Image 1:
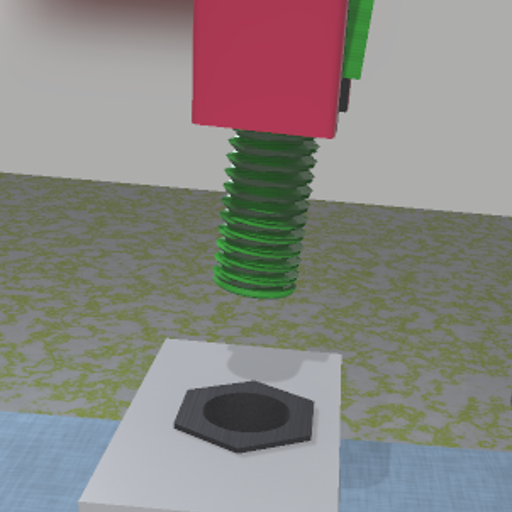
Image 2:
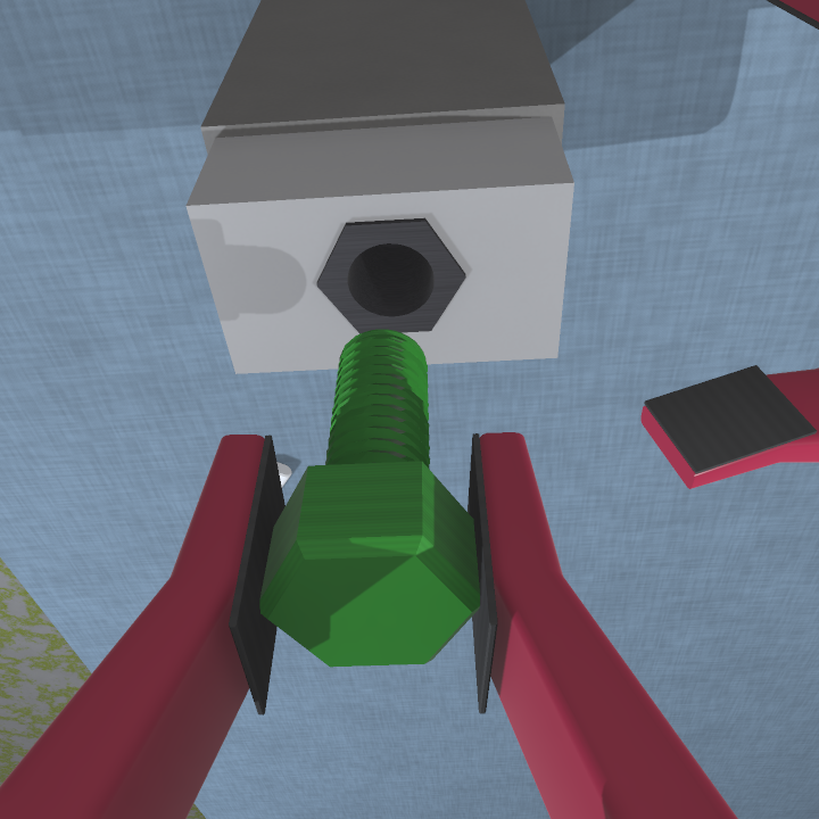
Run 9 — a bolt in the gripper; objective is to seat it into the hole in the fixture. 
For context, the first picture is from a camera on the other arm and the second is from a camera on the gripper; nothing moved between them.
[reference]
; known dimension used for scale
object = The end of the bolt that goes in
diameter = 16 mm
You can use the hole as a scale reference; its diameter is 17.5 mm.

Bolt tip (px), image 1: (254, 285)
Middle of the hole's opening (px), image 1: (246, 411)
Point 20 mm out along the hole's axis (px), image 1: (251, 316)
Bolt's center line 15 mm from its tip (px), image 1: (265, 205)
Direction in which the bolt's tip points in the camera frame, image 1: [-0.16, 0.89, 0.43]
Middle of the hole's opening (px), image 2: (390, 281)
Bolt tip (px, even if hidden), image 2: (383, 364)
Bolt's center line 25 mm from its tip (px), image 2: (377, 461)
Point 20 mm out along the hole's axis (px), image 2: (389, 343)
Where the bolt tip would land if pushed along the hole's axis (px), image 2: (386, 281)
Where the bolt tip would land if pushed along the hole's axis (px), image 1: (247, 409)
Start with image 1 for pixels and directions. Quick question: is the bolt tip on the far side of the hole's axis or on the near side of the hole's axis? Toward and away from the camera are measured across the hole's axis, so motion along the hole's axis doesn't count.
Far side
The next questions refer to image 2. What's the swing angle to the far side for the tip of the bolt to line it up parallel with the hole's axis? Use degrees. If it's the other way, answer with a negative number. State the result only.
-5
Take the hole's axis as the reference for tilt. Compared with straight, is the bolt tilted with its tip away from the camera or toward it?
It's tilted with its tip away from the camera.
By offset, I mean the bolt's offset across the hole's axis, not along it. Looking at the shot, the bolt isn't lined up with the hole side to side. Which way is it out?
Left
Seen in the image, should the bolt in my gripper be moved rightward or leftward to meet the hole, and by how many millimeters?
Rightward, 1 mm
